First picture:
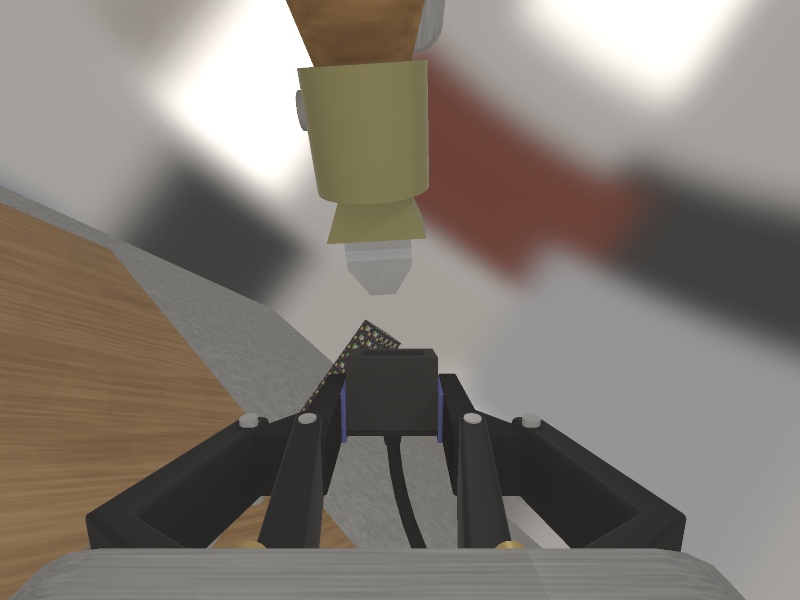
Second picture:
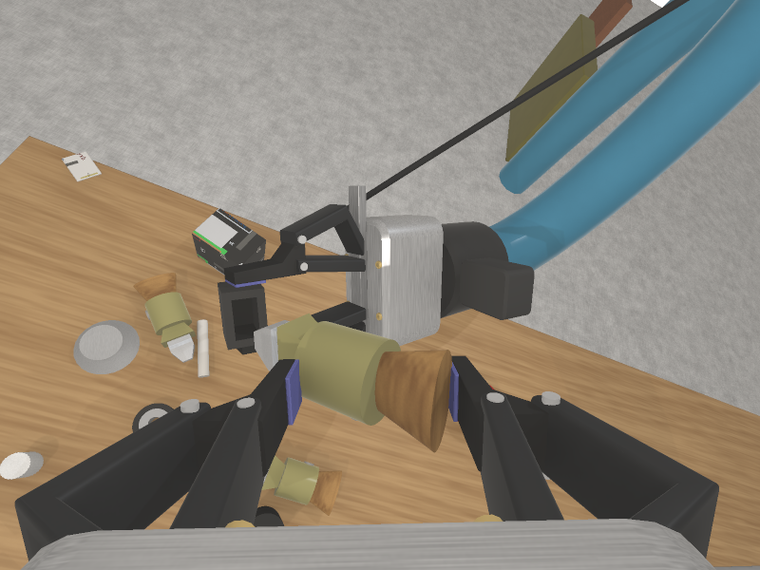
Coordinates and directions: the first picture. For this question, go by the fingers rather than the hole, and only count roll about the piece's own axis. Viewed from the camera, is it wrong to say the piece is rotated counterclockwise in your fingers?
Yes
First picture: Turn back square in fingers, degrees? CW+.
-5°
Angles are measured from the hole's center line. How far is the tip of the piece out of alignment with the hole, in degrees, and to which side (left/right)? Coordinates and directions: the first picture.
4 degrees, right
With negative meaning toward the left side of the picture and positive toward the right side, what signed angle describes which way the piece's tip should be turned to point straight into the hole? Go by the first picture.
-4°
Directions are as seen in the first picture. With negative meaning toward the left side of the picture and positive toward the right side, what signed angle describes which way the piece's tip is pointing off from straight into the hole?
+4°
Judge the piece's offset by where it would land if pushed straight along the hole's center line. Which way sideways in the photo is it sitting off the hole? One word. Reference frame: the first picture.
left
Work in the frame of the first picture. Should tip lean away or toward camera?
toward
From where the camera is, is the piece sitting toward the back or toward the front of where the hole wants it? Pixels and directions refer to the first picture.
front
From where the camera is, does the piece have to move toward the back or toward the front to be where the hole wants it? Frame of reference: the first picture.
back
